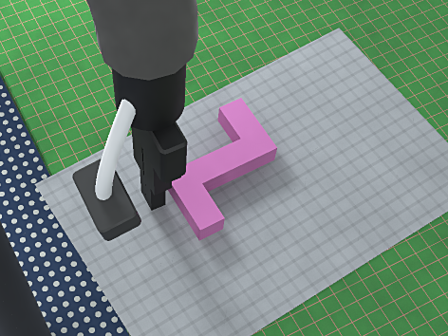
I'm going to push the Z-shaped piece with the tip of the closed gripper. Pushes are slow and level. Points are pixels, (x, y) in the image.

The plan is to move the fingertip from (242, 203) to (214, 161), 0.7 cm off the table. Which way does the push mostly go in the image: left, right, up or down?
up

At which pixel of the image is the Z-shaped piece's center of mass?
(221, 166)

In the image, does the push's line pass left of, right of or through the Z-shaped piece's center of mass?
Through it

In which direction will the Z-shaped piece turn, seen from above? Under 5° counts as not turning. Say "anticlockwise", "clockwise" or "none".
none
